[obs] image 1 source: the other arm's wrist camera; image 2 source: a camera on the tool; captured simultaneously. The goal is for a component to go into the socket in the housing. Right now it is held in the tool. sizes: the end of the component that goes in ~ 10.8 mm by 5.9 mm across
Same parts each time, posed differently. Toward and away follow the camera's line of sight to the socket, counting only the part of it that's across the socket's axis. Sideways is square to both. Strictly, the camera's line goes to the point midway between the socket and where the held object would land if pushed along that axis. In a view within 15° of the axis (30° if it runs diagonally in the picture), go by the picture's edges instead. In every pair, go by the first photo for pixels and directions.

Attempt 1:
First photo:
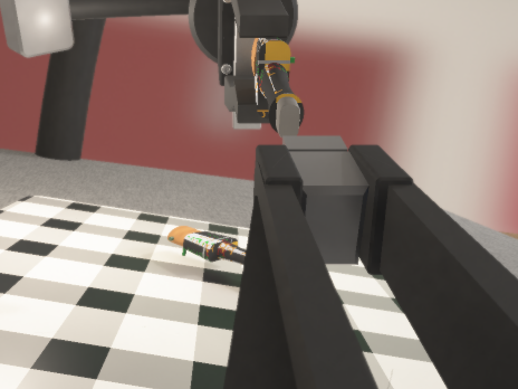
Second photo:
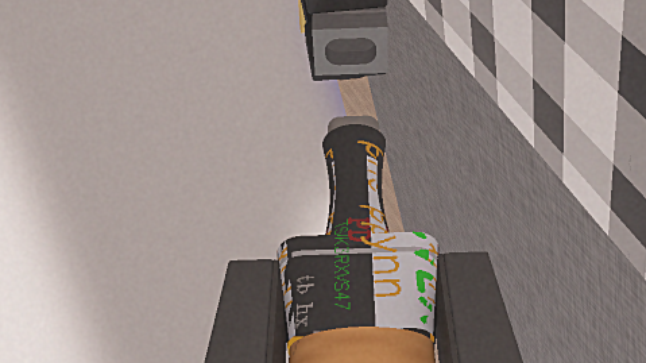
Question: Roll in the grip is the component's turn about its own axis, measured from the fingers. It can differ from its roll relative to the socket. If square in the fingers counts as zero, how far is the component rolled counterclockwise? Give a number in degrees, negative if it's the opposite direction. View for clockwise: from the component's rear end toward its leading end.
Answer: 0
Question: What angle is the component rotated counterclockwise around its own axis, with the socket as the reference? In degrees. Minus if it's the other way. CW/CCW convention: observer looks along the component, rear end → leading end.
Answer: 0
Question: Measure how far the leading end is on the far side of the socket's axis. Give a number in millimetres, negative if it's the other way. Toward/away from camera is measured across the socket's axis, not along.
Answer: 0.0
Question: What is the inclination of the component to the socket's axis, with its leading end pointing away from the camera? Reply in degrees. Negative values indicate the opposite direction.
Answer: 0
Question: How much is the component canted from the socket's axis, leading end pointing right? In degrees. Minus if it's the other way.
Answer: 0
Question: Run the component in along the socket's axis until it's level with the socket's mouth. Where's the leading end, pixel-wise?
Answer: [308, 171]
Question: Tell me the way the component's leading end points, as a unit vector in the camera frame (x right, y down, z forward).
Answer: [0.00, 0.39, -0.92]

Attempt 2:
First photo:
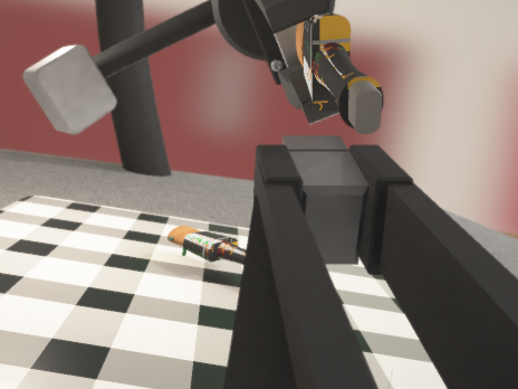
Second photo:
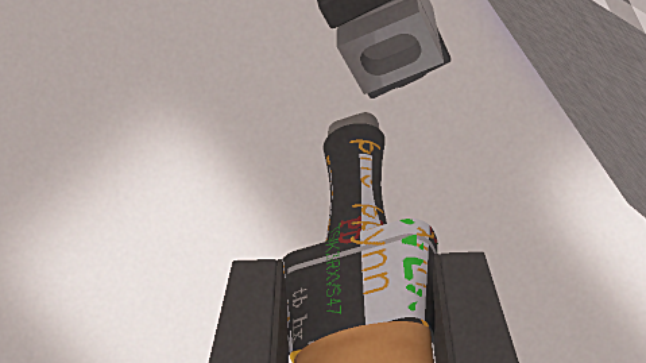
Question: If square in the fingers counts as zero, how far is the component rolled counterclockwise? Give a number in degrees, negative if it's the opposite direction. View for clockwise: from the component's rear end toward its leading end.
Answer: 19
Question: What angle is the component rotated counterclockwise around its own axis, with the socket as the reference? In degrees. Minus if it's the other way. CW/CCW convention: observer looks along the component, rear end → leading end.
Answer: -5
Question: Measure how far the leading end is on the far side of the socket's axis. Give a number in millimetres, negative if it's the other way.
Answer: -5.6
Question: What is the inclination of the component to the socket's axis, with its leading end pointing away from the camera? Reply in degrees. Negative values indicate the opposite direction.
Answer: 0
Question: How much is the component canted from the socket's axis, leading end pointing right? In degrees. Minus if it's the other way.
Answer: 0
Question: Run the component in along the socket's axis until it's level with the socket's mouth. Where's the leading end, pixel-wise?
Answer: [369, 113]
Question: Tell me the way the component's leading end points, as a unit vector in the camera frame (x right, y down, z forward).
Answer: [0.00, 0.39, -0.92]

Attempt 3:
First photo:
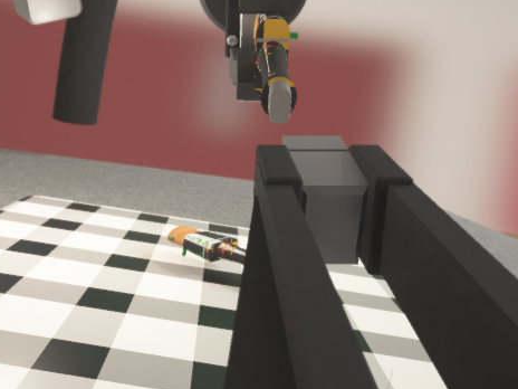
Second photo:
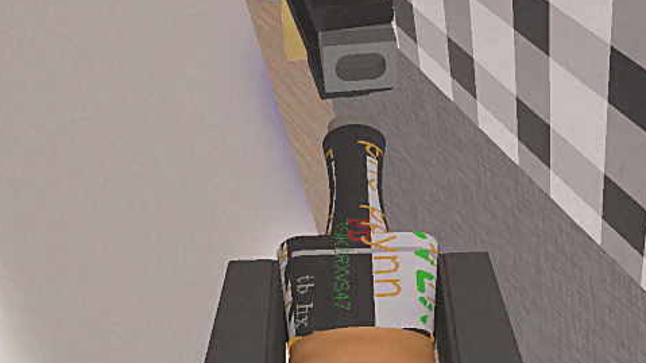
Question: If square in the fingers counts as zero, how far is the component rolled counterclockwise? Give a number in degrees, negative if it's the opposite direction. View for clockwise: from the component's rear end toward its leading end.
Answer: 0
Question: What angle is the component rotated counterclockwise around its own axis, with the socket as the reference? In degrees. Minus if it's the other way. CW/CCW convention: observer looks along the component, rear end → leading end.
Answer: 0
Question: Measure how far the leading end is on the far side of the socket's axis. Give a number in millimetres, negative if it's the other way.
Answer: -5.4
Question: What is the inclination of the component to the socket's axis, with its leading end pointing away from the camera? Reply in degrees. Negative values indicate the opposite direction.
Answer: 3
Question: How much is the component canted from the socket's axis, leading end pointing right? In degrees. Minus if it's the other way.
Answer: -4
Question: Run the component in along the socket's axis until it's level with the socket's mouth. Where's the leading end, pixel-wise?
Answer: [297, 152]
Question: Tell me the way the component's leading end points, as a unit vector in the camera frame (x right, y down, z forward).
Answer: [-0.05, 0.47, -0.88]

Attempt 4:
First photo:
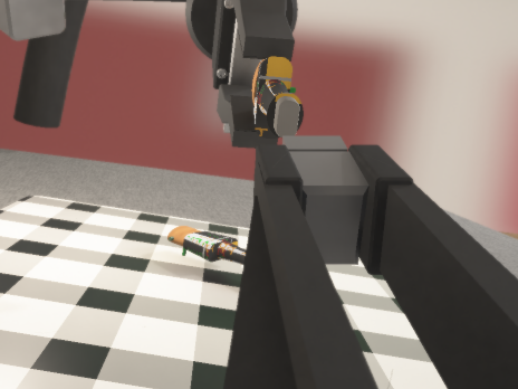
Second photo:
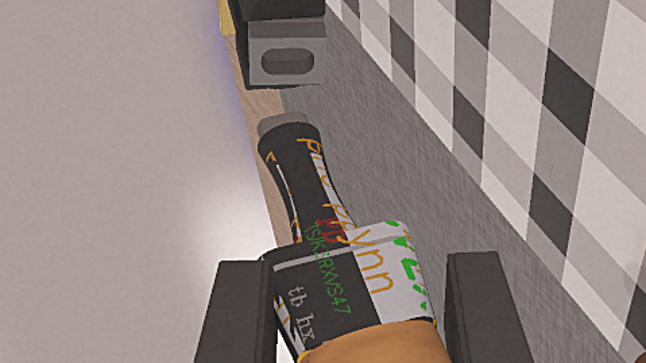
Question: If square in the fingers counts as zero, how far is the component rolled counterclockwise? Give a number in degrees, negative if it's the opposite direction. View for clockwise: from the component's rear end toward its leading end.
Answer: 0
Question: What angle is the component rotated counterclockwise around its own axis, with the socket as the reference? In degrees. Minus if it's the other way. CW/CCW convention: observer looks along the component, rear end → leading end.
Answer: 5
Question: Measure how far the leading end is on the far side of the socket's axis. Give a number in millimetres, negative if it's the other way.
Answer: -2.8
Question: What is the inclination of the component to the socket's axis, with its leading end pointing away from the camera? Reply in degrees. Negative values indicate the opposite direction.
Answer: -10
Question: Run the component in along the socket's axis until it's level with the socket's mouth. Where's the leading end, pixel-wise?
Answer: [304, 161]
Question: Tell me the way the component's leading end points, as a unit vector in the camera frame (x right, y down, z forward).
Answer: [-0.02, 0.21, -0.98]

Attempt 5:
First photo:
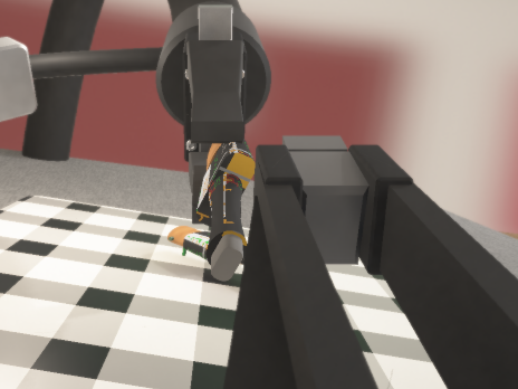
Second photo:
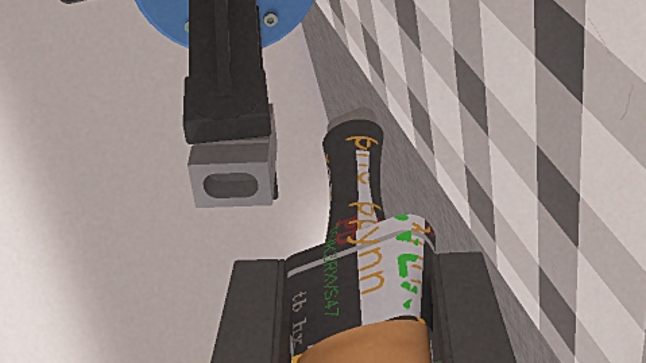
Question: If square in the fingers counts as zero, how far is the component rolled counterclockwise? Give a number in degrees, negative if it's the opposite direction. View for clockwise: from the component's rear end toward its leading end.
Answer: 25
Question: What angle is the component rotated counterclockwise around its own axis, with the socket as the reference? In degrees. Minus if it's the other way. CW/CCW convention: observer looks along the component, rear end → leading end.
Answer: 25
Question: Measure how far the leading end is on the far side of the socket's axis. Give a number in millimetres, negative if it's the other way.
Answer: 23.7
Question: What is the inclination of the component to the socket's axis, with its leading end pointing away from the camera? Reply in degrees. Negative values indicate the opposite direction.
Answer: 0
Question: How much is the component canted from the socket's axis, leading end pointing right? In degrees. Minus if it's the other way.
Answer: -1
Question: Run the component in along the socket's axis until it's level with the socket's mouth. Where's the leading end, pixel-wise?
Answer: [227, 270]
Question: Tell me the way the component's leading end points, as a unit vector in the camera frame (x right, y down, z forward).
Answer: [-0.03, 0.39, -0.92]

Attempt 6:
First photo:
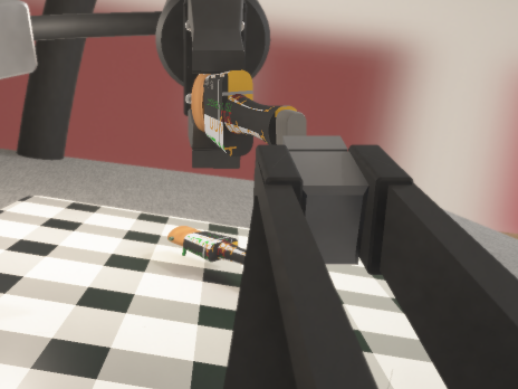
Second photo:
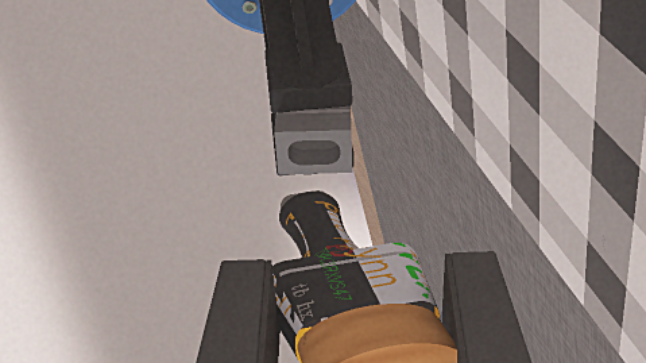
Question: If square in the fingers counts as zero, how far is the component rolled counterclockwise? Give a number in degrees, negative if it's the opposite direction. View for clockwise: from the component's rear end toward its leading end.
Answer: 2
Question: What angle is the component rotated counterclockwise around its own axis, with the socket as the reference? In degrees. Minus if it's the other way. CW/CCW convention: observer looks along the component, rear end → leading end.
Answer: 1
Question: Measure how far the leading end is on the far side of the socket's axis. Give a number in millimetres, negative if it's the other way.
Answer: -1.6
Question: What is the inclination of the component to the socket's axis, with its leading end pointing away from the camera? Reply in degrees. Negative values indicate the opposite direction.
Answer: -4
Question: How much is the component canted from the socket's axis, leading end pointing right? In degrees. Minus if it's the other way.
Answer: 24
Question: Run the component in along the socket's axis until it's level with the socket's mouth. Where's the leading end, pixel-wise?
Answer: [309, 164]
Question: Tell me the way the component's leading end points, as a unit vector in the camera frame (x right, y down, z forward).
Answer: [0.35, 0.16, -0.92]
